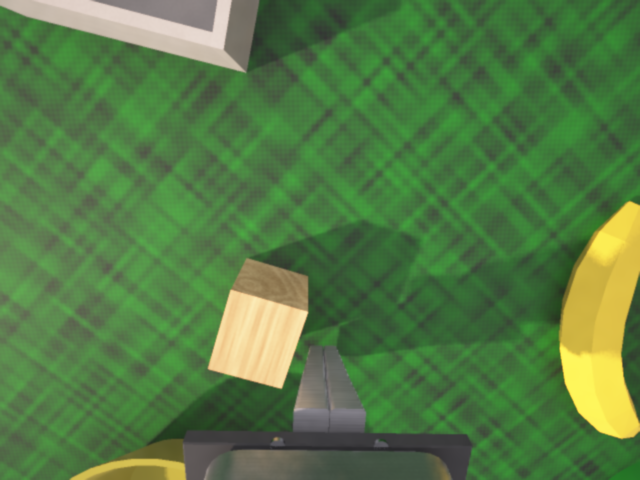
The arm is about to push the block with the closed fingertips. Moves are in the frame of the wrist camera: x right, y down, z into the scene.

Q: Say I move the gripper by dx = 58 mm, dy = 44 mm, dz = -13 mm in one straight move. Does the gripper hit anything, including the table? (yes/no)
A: no
